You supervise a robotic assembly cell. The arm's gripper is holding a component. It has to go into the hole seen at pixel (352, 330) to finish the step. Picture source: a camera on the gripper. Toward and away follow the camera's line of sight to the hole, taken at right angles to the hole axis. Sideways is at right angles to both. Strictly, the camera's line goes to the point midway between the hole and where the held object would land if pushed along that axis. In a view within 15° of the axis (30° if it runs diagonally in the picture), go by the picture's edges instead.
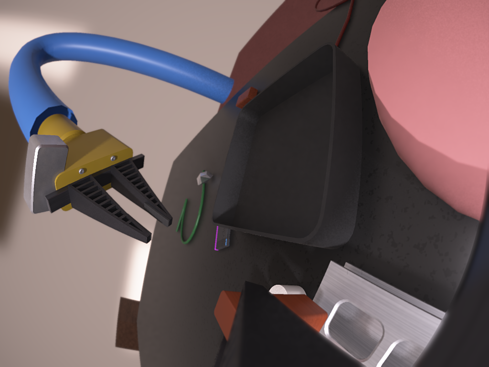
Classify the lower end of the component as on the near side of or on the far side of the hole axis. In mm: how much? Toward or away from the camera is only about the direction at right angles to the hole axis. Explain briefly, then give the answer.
Leading end at (310, 313), hole at (352, 330)
Gap along the axis ≈ 7.0 mm
Pushed straight in, it lands at (320, 312)
Its miss has a component of 29.5 px to the far side
Scale that way ≈ 1.72 px/mm
Offset = 29.5 / 1.72 = 17.2 mm
Answer: Far side, 17.2 mm
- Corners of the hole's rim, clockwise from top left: (341, 297), (386, 327), (361, 364), (323, 331)
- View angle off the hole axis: 34°
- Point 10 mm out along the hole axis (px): (338, 334)
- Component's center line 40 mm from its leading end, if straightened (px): (234, 316)
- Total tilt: 0°
